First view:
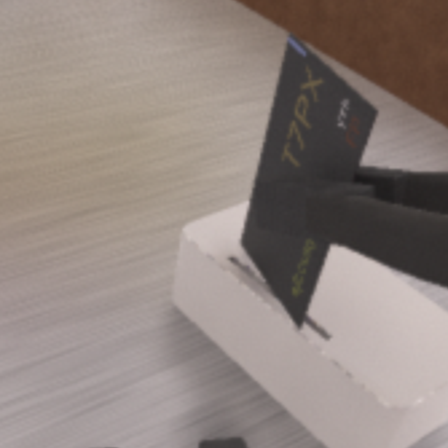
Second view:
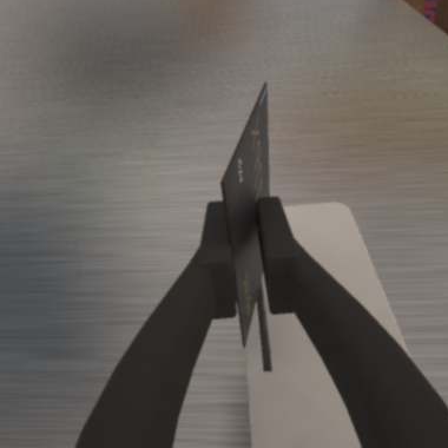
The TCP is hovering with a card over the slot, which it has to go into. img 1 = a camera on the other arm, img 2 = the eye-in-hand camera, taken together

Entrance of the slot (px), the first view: (278, 295)
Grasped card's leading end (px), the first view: (268, 284)
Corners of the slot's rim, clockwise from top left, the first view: (228, 258), (234, 255), (332, 336), (326, 340)
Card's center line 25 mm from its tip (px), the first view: (283, 232)
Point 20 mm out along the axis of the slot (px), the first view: (290, 255)
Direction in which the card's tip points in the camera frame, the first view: [-0.09, 0.67, 0.73]
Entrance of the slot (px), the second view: (260, 301)
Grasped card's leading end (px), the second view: (258, 287)
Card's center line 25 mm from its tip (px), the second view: (256, 252)
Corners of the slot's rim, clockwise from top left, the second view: (251, 249), (257, 248), (271, 370), (263, 371)
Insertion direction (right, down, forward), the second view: [0.08, 0.78, 0.62]
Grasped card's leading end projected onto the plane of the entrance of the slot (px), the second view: (258, 289)
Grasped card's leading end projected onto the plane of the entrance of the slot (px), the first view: (267, 287)
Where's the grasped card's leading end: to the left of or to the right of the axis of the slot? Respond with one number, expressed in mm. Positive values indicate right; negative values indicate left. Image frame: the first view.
-4.9
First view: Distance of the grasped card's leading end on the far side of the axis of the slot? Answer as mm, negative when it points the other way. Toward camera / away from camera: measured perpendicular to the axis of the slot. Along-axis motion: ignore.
3.4
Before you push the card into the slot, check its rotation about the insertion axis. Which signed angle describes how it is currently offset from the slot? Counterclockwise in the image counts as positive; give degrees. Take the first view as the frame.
-17°
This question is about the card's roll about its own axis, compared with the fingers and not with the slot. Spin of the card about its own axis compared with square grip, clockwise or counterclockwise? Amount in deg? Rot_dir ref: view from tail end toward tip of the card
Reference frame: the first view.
17 degrees clockwise
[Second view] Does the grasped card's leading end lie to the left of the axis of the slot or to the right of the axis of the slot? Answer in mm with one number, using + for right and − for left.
-0.4
